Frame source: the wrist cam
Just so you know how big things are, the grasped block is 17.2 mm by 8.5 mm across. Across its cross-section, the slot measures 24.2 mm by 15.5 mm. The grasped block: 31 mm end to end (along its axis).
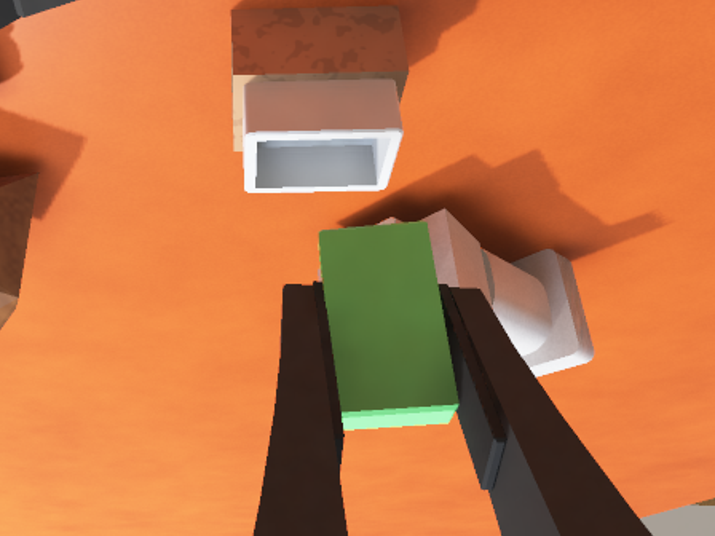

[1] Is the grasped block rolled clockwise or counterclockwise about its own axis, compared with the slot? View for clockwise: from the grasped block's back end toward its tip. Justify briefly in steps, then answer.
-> Across its tip, its midline runs from (322, 240) to (419, 231)
Matched to the slot, that would run from (322, 237) to (418, 234)
So it's rolled about 6° counterclockwise
Answer: counterclockwise
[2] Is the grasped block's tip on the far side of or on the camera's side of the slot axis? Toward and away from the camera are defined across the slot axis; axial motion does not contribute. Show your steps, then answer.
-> Tip at (370, 236), slot at (320, 164)
Gap along the axis ≈ 21.5 mm
Pushed straight in, it lands at (357, 131)
Its miss has a component of 28.0 px towards the camera
Scale that way ≈ 3.2 px/mm
Offset = 28.0 / 3.2 = 8.8 mm
Answer: camera's side
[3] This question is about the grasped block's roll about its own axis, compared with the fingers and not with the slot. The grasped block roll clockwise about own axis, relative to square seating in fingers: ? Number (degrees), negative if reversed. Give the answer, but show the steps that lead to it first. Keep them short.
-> Across its tip, its midline runs from (322, 240) to (419, 231)
Square in the fingers, that would run from (322, 237) to (418, 234)
So it's rolled about 6° counterclockwise
Answer: -6
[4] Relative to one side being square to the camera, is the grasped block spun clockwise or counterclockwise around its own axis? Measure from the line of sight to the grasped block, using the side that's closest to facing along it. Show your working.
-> Across its tip, its midline runs from (322, 240) to (419, 231)
Square to the camera, that would run from (322, 242) to (419, 229)
So it's rolled about 6° clockwise
Answer: clockwise
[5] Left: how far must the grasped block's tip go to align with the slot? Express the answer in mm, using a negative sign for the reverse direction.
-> 7.4
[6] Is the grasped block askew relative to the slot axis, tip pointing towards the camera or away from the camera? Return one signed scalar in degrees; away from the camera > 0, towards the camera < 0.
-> -2
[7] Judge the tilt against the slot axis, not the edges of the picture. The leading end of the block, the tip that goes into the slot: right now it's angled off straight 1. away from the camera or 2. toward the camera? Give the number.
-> 2
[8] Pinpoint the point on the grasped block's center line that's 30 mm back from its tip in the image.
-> (395, 415)
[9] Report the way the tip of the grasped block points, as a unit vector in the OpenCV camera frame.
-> [-0.04, -0.89, 0.45]
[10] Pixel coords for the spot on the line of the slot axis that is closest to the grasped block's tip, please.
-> (329, 264)
